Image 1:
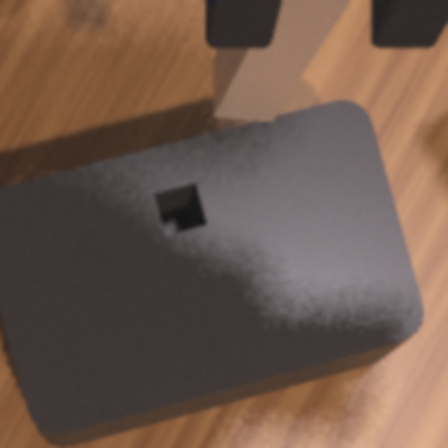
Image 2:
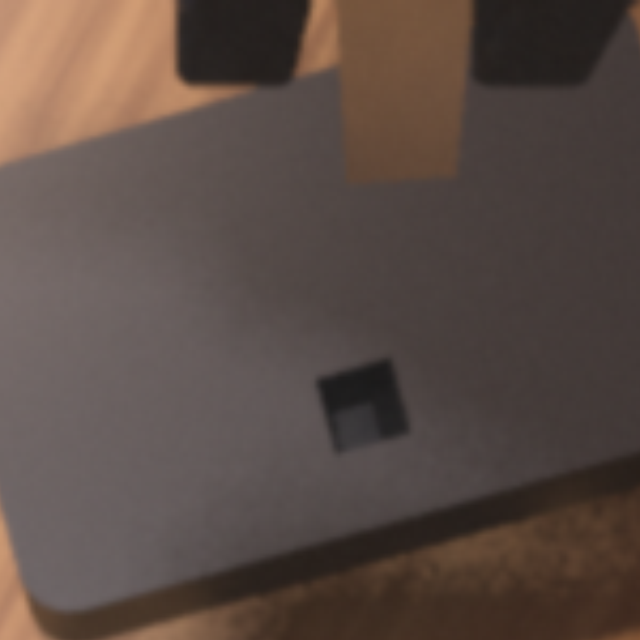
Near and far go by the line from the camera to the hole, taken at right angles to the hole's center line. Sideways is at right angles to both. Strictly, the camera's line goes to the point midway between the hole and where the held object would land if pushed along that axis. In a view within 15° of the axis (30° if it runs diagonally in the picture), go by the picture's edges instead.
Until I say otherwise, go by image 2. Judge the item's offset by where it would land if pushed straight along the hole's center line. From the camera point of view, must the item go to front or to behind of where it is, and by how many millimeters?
To front, 2.1 mm
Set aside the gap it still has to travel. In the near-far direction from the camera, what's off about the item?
It's too far from the camera.
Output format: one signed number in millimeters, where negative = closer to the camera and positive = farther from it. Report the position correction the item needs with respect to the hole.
-2.1
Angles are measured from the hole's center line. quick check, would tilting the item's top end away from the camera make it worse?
no
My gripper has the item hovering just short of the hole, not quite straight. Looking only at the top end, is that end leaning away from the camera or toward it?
Toward the camera.
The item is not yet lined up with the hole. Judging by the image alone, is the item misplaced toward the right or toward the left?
Toward the left
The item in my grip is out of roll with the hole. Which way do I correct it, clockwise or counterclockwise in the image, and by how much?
Counterclockwise, by 15°.
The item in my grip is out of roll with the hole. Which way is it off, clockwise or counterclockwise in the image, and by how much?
Clockwise, by 15°.
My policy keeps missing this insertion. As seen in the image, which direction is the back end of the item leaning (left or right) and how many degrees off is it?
Left, 7 degrees
